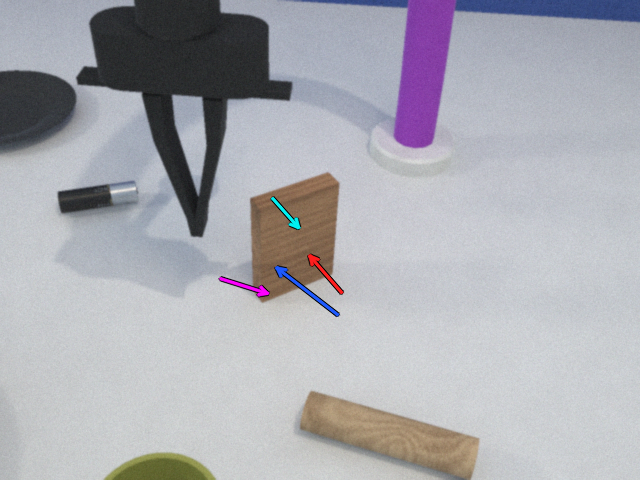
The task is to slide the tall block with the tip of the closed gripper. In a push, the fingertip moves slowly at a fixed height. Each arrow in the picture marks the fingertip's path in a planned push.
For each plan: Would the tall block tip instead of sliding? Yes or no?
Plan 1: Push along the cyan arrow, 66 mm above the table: Yes
